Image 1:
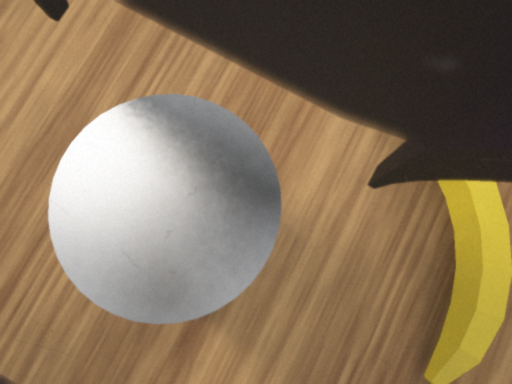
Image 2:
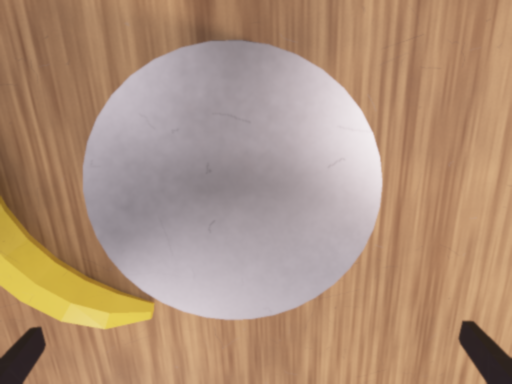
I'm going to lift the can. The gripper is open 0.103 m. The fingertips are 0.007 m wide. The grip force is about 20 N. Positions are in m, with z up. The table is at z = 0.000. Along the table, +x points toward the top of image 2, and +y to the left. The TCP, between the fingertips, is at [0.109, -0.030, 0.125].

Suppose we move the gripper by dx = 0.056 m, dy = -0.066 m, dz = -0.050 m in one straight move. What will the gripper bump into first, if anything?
The can
